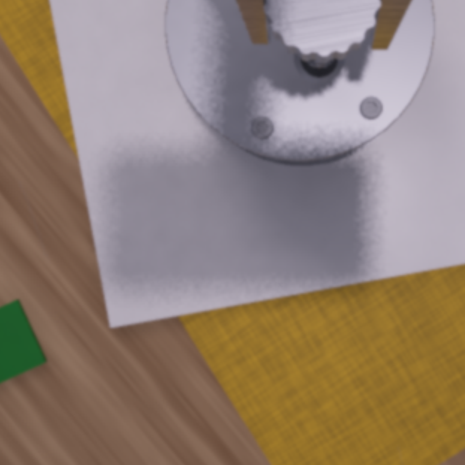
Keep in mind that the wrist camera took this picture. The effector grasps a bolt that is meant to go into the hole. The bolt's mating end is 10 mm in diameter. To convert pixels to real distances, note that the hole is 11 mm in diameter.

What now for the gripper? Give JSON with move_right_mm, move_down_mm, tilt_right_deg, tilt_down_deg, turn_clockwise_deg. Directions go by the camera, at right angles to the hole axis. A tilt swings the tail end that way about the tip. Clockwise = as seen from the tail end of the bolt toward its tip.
{"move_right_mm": 0.1, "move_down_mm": -0.1, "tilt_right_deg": 0, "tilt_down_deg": 0, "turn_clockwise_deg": 0}
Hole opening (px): [319, 57]
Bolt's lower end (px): [319, 50]
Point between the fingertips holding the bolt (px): [320, 27]
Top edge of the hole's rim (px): [319, 38]
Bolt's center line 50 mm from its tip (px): [321, 7]
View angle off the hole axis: 10°
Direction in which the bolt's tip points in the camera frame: [-0.01, -0.02, 1.00]

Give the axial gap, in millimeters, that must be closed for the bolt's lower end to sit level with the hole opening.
Can't tell exactly from nearly end-on: probably 0 to 23 mm. A look from the side would settle it.
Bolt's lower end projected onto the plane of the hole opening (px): [319, 57]
